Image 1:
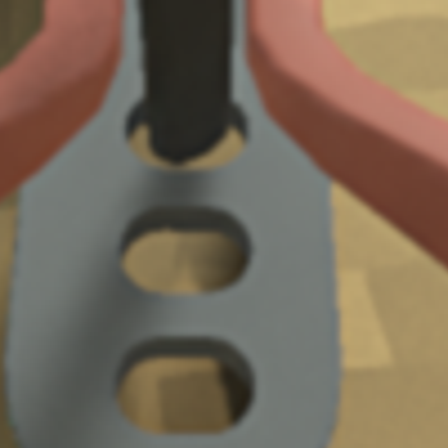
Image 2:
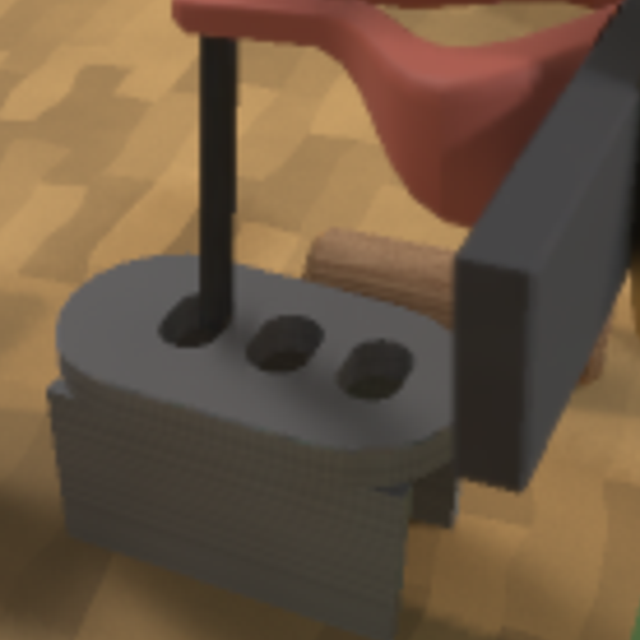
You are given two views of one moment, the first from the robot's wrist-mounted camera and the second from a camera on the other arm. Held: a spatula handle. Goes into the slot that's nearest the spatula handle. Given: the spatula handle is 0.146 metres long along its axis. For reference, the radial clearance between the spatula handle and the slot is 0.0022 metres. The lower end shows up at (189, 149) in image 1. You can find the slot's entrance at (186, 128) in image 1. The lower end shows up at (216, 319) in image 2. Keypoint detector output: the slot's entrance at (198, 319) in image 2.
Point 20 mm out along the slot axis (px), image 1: (188, 29)
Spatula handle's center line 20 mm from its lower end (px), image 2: (217, 198)
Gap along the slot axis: 0.6 mm
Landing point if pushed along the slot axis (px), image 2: (216, 323)
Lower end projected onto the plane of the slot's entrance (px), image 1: (189, 152)
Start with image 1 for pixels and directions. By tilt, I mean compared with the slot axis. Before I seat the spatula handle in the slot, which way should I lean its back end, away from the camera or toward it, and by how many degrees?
Away from the camera, by 2 degrees.
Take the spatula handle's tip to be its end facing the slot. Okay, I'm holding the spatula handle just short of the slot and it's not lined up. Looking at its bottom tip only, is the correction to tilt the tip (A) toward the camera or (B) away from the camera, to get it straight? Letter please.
A
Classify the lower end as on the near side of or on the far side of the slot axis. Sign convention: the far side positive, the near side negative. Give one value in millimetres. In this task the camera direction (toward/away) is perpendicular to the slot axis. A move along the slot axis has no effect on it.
-2.7
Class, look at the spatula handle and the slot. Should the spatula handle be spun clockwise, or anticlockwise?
clockwise
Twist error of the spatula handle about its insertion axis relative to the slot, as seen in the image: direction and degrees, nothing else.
counterclockwise 25°
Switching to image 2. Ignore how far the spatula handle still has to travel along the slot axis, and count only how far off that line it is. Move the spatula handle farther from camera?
Yes
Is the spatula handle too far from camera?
No
